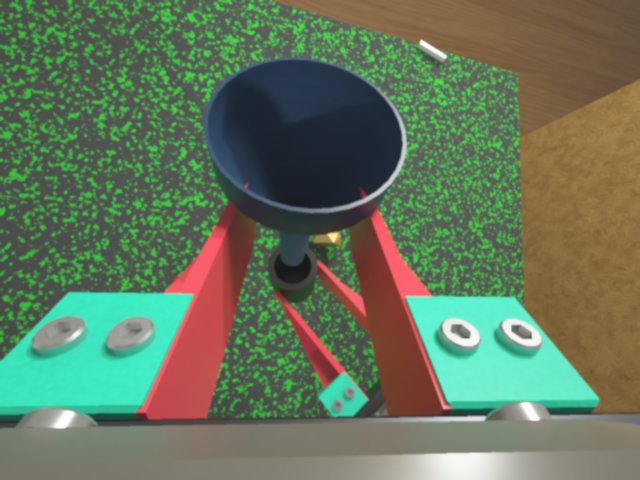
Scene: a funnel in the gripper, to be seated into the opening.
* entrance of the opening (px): x=292, y=265
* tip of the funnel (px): x=292, y=255
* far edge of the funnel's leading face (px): x=291, y=244
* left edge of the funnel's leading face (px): x=280, y=255
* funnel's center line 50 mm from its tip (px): x=300, y=192
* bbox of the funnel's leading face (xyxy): [280, 244, 303, 266]
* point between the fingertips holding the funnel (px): x=303, y=201
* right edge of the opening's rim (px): x=311, y=264
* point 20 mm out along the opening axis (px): x=291, y=251
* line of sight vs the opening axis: 19°
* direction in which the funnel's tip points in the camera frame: [-0.14, 0.41, 0.90]
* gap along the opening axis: 28.1 mm
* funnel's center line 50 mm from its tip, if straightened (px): x=288, y=193
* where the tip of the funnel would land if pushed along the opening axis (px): x=293, y=274
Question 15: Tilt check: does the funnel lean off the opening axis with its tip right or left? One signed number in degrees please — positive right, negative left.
-4
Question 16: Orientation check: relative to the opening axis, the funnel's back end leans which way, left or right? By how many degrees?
right, 4°
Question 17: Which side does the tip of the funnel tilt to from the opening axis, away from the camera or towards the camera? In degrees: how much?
0°
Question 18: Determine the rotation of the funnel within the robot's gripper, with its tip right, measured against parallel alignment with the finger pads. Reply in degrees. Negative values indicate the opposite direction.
-4
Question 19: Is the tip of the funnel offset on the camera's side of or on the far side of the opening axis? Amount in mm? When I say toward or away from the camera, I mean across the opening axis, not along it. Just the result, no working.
camera's side, 4.8 mm
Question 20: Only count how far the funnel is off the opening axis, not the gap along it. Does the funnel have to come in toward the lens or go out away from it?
out
